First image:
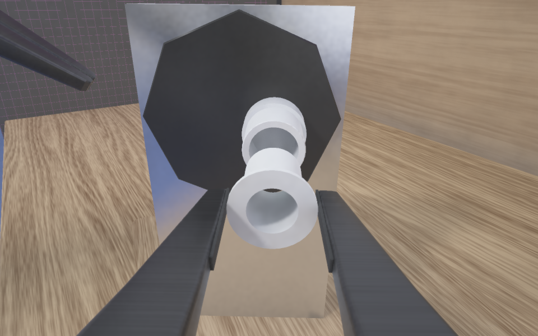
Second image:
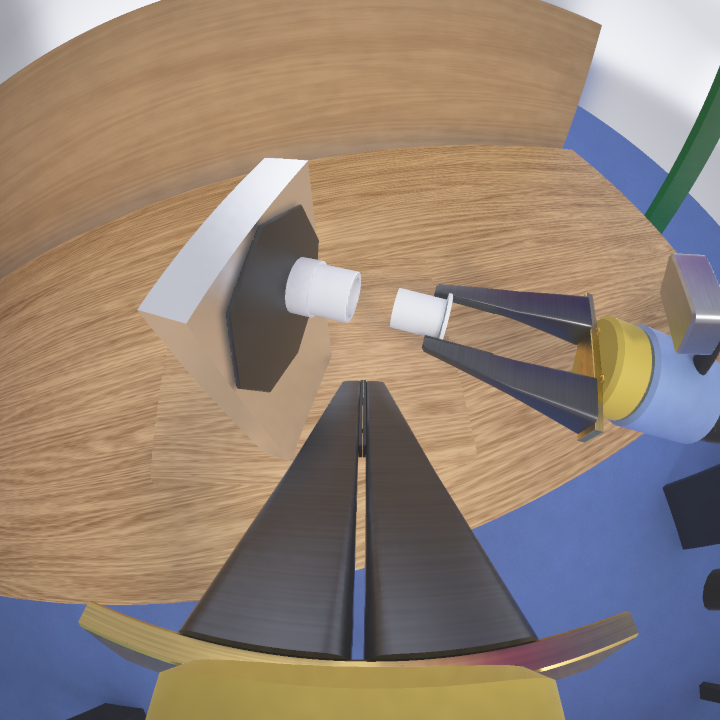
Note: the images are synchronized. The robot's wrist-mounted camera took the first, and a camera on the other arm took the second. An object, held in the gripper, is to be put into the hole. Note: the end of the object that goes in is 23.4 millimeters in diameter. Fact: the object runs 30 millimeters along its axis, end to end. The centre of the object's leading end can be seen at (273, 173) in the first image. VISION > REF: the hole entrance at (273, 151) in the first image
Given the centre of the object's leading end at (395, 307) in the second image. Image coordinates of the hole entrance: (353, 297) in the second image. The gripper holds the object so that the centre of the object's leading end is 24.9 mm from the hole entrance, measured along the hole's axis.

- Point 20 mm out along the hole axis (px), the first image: (273, 168)
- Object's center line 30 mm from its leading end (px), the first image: (272, 211)
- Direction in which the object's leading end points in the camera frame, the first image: [0.02, -0.42, 0.91]
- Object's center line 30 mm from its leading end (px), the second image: (445, 320)
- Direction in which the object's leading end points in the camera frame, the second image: [-0.96, -0.26, 0.15]
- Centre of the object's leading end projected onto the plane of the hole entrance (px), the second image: (353, 297)
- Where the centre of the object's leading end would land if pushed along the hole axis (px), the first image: (273, 151)
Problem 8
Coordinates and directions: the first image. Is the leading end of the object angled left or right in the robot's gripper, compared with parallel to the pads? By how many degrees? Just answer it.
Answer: 0°
